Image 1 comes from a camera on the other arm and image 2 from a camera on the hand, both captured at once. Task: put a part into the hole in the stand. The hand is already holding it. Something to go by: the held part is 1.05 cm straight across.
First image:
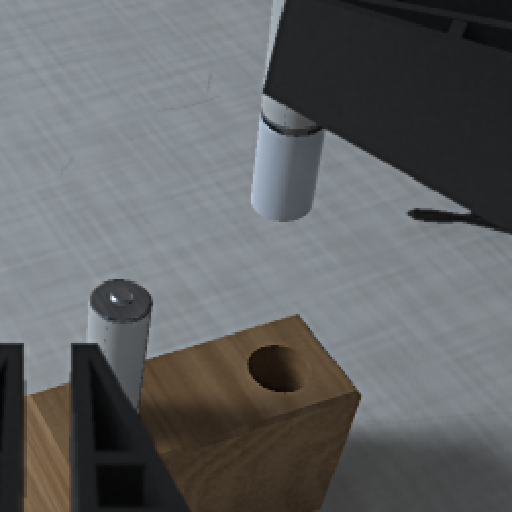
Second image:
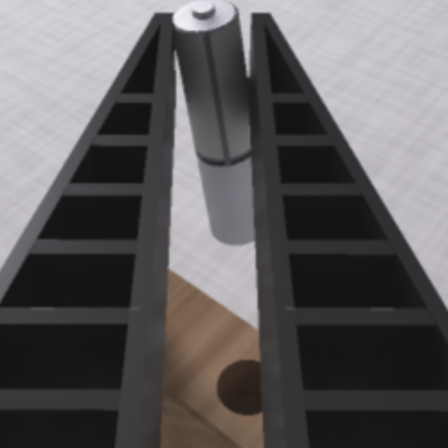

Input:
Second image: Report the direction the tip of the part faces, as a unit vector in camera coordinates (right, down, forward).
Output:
[0.14, 0.83, 0.54]
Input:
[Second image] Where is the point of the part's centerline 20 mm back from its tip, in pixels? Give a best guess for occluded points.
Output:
(224, 138)
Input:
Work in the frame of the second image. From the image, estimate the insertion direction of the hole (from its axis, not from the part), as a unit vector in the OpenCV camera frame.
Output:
[0.05, 0.81, 0.58]
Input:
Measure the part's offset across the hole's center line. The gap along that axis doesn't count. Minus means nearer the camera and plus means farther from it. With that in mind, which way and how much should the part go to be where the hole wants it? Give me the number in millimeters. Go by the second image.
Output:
-6.9 mm
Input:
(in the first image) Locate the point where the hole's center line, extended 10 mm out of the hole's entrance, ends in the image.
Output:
(289, 332)
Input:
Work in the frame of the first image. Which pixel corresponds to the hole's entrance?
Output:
(279, 368)
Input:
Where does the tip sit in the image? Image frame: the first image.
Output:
(281, 202)
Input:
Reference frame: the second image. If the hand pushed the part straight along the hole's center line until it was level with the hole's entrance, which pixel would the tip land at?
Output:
(245, 356)
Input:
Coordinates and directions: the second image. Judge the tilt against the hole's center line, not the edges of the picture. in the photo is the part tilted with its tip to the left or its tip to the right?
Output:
right
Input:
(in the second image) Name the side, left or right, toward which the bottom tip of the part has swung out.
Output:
right
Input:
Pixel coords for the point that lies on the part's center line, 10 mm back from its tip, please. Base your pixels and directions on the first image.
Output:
(288, 156)
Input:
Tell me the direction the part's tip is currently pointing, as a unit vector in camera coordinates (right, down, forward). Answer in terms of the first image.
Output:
[0.06, 0.60, 0.80]
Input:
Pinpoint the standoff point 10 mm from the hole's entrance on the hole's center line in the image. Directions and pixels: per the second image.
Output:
(246, 356)
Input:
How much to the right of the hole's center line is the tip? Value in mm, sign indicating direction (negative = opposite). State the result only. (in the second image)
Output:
-0.3
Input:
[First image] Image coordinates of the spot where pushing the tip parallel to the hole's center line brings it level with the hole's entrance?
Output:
(245, 357)
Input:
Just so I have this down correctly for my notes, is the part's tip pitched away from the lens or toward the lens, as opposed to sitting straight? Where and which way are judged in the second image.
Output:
Toward
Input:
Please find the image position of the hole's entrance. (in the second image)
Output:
(247, 386)
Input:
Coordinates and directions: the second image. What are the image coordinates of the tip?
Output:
(239, 225)
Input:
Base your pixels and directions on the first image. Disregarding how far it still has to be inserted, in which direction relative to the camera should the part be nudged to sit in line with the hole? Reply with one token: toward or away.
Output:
toward
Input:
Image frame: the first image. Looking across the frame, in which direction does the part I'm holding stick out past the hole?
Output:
To the left.
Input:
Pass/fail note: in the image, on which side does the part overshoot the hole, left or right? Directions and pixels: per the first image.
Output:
Left
